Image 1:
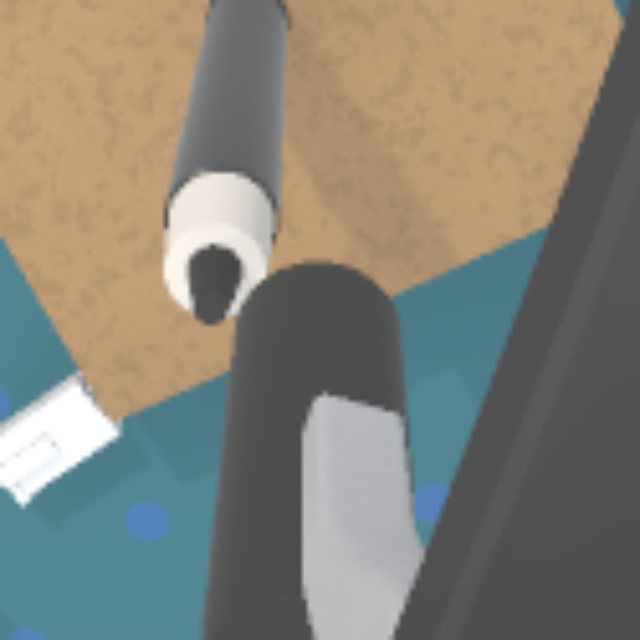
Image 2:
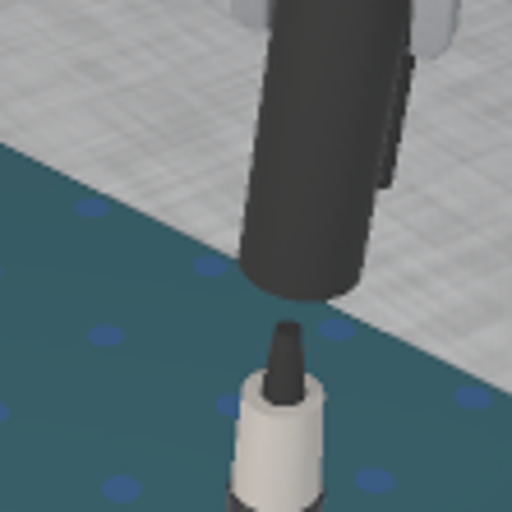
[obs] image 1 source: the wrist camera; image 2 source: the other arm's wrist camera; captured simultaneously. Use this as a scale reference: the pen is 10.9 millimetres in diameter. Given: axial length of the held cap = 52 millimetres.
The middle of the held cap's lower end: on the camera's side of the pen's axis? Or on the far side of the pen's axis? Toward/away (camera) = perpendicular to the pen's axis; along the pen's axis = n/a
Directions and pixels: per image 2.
far side
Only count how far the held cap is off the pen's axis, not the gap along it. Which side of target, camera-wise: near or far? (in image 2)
Far.
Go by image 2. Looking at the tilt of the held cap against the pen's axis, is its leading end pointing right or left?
left
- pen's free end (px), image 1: [210, 308]
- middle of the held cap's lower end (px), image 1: [318, 335]
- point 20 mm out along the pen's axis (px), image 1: [199, 400]
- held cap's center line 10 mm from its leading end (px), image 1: [317, 387]
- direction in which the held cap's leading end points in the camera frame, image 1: [0.02, -0.39, 0.92]
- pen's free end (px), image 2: [288, 328]
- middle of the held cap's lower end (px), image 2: [299, 266]
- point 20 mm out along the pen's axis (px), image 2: [299, 184]
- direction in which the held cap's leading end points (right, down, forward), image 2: [-0.11, 0.82, 0.56]
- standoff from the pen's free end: 0.0021 m
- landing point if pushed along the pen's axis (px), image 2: [298, 280]
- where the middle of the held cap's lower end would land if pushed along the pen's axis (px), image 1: [317, 326]
